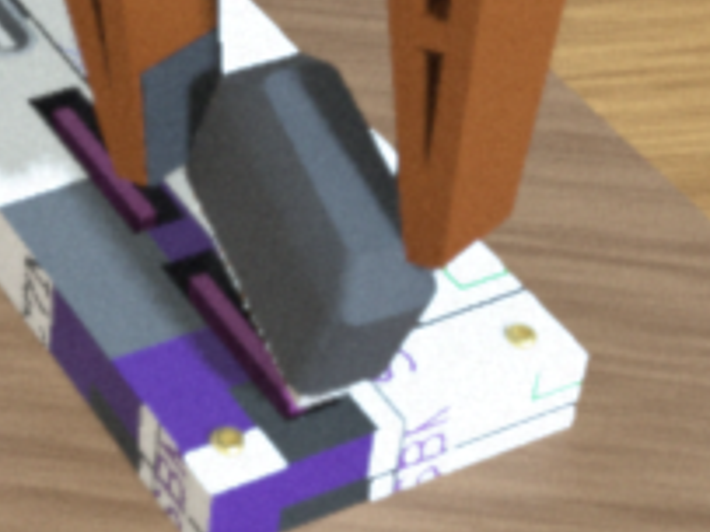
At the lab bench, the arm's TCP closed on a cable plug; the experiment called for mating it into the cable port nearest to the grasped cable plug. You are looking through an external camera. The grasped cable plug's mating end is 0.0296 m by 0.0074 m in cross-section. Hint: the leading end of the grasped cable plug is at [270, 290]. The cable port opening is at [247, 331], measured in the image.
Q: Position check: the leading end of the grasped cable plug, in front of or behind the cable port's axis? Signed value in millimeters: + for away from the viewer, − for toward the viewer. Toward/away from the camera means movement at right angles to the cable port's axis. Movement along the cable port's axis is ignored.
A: -3.4
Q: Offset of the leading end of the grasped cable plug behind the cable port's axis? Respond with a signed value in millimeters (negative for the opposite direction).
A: -3.4
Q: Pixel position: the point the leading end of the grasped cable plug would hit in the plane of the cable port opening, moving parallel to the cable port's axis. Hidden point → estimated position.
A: [262, 353]
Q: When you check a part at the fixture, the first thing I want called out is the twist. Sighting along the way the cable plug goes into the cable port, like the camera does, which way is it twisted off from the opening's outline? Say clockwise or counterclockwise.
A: clockwise
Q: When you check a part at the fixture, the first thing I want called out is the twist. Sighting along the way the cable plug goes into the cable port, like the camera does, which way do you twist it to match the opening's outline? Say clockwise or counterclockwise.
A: counterclockwise
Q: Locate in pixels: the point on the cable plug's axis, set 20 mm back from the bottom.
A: [316, 204]
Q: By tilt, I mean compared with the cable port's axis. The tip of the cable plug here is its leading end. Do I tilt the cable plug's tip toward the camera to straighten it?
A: Yes.
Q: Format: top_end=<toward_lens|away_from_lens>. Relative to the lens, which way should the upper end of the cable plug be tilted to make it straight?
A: top_end=away_from_lens
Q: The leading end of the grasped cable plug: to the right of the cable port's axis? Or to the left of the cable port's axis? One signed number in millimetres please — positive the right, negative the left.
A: 2.0
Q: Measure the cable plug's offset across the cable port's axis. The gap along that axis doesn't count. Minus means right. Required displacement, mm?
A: 2.0 mm
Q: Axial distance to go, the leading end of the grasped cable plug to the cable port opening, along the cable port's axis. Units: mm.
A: 10.3 mm
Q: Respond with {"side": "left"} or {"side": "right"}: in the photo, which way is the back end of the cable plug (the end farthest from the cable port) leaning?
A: {"side": "right"}
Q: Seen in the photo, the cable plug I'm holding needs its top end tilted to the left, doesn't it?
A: Yes
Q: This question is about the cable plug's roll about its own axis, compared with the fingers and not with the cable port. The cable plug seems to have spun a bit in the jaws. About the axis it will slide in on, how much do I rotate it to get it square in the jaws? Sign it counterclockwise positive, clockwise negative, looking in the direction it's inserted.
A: 31°
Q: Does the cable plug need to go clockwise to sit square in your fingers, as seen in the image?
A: No
